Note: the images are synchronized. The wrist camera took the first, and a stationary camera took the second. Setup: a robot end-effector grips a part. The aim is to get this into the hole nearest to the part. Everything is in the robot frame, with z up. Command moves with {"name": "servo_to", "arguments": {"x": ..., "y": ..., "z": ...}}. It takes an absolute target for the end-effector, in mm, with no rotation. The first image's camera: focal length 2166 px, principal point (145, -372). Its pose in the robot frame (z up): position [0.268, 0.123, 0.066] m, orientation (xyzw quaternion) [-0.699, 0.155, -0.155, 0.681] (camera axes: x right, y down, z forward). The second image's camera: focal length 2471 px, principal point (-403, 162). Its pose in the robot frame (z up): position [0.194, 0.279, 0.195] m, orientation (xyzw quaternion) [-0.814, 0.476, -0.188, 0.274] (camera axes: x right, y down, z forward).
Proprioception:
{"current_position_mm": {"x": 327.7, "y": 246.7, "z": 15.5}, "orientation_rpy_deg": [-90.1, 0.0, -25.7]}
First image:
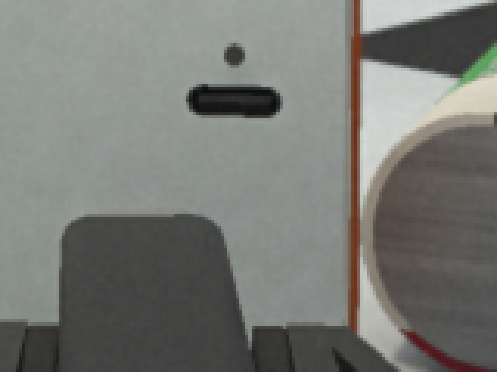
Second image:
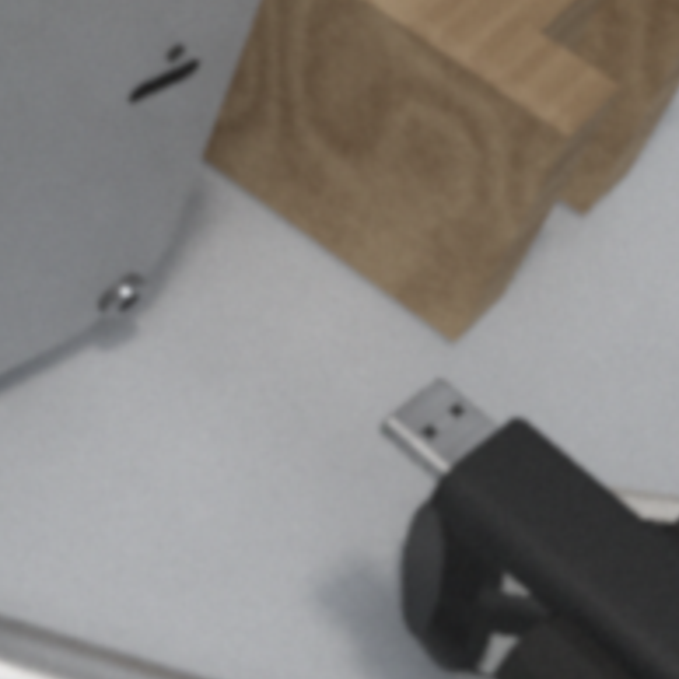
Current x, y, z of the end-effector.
{"x": 327.7, "y": 246.7, "z": 15.5}
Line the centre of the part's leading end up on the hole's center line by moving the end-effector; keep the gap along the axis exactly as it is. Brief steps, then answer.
Now at {"x": 327.7, "y": 246.7, "z": 15.5}
Move by {"x": 4.0, "y": -2.4, "z": -0.3}
x: 327.7 + 4.0 = 331.7
y: 246.7 - 2.4 = 244.3
z: 15.5 - 0.3 = 15.2
Answer: {"name": "servo_to", "arguments": {"x": 331.7, "y": 244.3, "z": 15.2}}
